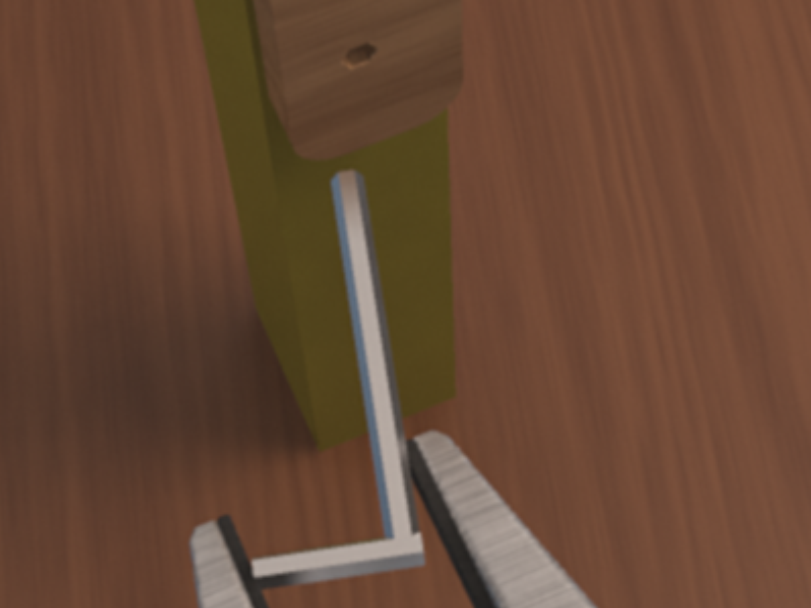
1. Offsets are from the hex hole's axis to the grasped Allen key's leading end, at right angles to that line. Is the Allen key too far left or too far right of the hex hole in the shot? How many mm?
Left, 7.9 mm
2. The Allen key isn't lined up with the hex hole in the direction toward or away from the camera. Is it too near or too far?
Too near
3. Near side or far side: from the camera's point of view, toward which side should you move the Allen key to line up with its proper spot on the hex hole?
Far side
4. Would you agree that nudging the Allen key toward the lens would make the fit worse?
Yes
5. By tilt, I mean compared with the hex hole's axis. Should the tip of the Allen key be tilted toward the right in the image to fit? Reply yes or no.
no
